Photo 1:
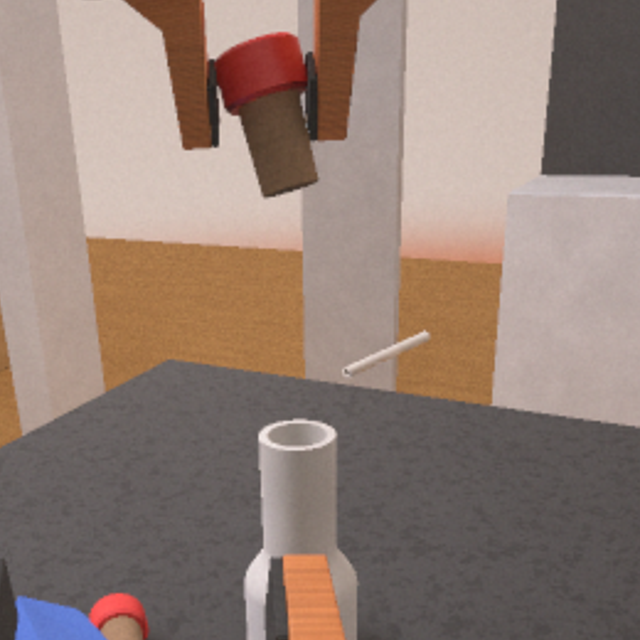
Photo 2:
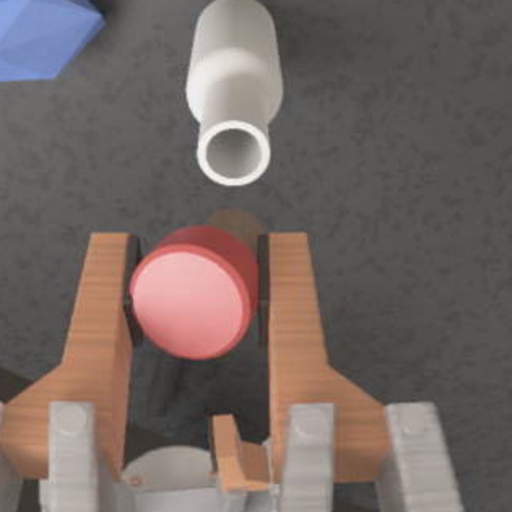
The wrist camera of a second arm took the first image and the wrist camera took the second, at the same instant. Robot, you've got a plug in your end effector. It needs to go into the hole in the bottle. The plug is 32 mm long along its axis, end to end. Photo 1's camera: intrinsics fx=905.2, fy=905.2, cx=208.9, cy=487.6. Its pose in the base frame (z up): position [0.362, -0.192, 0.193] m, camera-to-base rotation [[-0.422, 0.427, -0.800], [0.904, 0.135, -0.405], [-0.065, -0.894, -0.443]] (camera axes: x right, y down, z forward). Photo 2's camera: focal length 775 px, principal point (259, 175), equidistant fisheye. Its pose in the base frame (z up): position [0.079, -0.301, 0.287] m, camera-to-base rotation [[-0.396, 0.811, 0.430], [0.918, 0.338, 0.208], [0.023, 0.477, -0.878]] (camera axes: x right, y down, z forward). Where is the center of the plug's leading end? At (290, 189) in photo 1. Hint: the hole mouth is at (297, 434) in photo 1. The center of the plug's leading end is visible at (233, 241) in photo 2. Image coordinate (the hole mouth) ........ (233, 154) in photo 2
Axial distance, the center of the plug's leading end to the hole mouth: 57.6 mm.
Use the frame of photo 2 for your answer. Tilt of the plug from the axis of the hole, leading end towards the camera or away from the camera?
away

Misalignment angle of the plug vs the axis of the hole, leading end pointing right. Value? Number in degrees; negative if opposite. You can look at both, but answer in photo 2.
13

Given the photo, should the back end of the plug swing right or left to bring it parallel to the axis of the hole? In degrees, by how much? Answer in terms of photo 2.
right, 13°

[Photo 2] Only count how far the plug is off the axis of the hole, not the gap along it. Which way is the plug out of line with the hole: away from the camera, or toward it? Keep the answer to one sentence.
It is out of line toward the camera.

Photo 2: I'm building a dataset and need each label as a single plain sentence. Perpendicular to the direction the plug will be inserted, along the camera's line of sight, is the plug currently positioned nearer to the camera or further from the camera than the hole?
It is positioned nearer to the camera.
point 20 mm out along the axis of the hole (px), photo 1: (295, 358)
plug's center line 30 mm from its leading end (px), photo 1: (256, 56)
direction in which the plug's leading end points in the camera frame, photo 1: [0.28, 0.94, 0.19]
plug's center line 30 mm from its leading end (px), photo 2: (189, 302)
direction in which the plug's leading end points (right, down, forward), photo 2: [0.20, -0.24, 0.95]
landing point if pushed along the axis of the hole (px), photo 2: (234, 119)
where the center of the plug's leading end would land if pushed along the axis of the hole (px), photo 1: (296, 419)

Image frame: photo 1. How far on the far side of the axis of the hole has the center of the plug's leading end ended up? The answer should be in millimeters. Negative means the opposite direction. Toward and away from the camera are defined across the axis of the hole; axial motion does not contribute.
10.2
